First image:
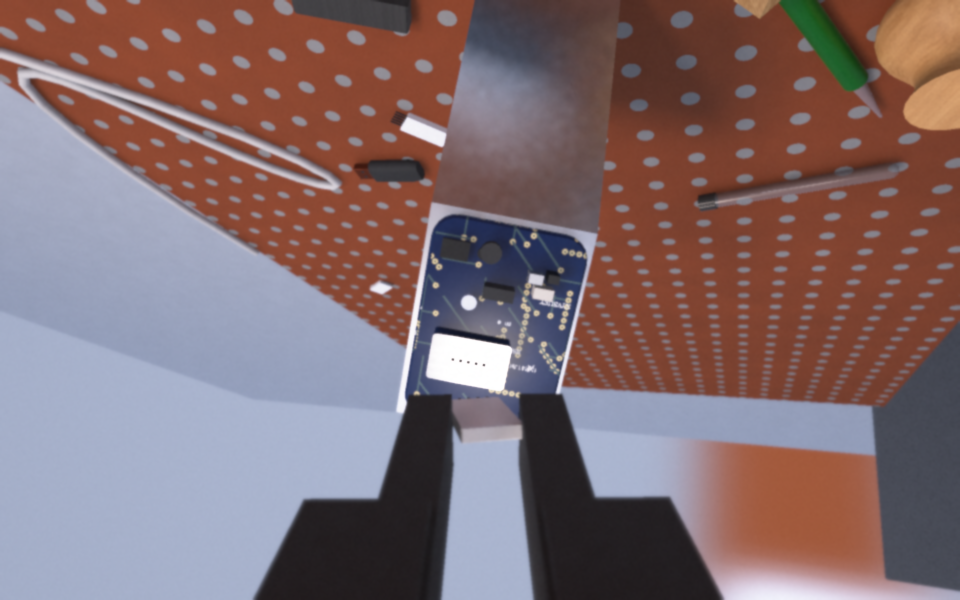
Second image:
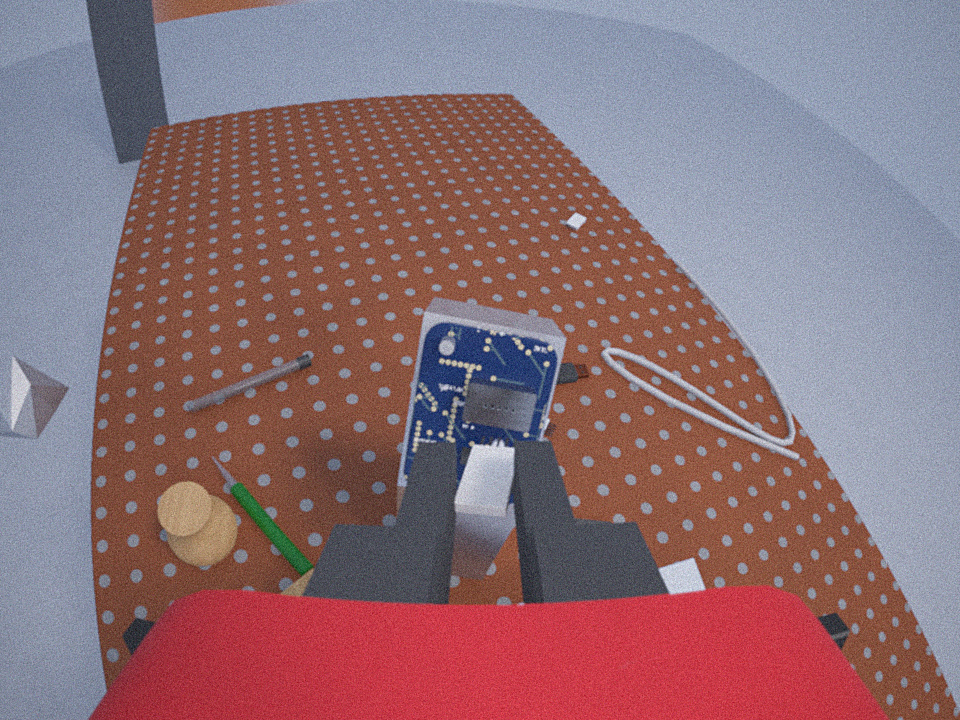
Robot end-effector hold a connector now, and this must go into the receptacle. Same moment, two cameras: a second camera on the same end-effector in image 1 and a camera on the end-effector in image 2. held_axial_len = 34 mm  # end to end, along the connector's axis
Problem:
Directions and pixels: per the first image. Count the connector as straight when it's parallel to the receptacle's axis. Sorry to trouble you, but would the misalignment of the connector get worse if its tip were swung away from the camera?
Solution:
Yes
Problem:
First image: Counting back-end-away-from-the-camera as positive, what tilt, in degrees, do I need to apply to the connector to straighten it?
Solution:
12 degrees
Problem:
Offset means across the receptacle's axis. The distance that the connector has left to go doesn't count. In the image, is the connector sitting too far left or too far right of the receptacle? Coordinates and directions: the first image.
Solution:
Right
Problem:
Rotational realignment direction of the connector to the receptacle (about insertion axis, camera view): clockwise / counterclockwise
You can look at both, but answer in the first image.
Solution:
clockwise
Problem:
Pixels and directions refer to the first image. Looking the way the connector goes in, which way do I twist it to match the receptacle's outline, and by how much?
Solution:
Clockwise, 11°
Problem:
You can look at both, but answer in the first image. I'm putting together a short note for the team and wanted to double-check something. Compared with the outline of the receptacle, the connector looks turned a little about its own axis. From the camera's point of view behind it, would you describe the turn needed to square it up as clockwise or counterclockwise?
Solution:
Clockwise
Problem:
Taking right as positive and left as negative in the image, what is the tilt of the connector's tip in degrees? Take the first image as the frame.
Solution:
-10°
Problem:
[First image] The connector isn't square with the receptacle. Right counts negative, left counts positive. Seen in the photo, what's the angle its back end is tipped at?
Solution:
-10°
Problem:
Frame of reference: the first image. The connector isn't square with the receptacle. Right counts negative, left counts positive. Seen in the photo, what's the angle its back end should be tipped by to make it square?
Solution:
10°
